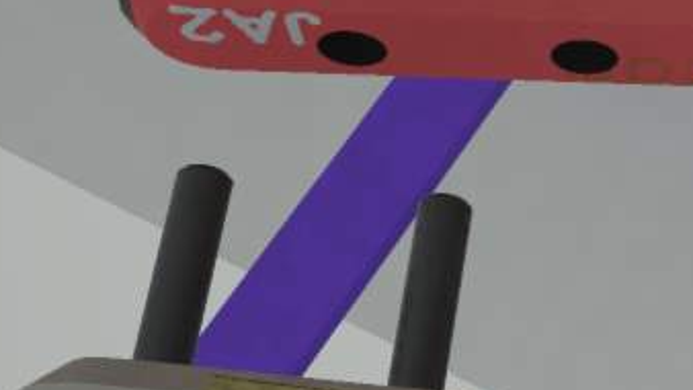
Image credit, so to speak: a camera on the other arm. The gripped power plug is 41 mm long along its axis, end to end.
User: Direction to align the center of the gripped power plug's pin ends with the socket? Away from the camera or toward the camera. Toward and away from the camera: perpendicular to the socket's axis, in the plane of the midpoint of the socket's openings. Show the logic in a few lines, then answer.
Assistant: Leading end at [328, 187], socket at [469, 53]
Gap along the axis ≈ 11.2 mm
Pushed straight in, it lands at [343, 68]
Its miss has a component of 30.4 px away from the camera
Scale that way ≈ 6.0 px/mm
Offset = 30.4 / 6.0 = 5.1 mm
Final answer: toward

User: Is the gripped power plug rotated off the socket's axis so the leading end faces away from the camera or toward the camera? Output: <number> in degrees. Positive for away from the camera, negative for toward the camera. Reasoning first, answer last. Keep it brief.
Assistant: Leading end at [328, 187]
10 mm back along its center line: [304, 302]
If it were straight, that would be at [313, 300]
The difference has a component of 3.1 px away from the camera
At about 4.78 px/mm, that's 3.1 / 4.78 = 0.6 mm
Its rear end leans asin(0.6 / 10) = 3° that way, so its leading end points toward the camera
Final answer: -3

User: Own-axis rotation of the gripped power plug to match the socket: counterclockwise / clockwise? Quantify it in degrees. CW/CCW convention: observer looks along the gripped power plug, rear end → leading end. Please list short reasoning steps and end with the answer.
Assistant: Across its leading end, its midline runs from [179, 169] to [472, 204]
Matched to the socket, that would run from [181, 173] to [472, 200]
So it's rolled about 4° clockwise
Final answer: counterclockwise, 4°

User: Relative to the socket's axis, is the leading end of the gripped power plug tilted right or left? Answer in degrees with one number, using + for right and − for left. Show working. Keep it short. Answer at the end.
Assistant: Leading end at [328, 187]
10 mm back along its center line: [304, 302]
If it were straight, that would be at [313, 300]
The difference has a component of 8.4 px left
At about 13.32 px/mm, that's 8.4 / 13.32 = 0.6 mm
Its rear end leans asin(0.6 / 10) = 3° that way, so its leading end points right
Final answer: 3

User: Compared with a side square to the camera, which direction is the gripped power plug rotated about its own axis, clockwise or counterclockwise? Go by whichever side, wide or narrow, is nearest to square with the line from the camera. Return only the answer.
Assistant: counterclockwise
